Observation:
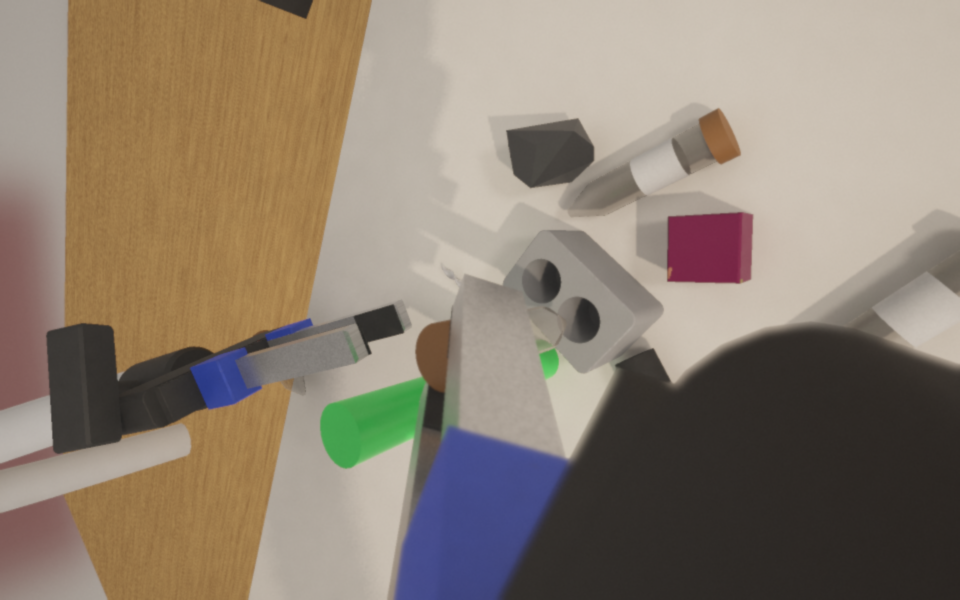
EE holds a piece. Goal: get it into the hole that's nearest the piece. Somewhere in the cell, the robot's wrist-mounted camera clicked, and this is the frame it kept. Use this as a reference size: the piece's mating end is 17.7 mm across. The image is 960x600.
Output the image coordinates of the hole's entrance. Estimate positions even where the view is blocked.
[577, 320]

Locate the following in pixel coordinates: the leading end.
[561, 322]

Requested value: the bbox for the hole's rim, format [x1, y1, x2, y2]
[556, 296, 600, 343]

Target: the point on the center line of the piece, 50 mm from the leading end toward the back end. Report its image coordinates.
[491, 342]

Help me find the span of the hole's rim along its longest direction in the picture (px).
47 px

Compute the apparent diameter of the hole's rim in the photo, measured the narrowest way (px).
42 px

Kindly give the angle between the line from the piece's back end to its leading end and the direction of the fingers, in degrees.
41°

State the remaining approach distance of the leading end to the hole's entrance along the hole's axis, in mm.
15.0 mm

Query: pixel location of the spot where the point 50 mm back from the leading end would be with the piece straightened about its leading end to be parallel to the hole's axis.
[491, 342]

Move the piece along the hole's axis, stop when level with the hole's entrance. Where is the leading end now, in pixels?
[578, 318]

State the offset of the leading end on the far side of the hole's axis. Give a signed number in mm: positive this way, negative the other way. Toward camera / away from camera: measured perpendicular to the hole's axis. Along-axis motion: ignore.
-0.3

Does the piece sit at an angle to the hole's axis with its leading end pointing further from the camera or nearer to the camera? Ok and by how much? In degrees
0°

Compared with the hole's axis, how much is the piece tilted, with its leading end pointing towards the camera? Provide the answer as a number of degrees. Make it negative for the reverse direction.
0

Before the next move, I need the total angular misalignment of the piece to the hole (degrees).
0°
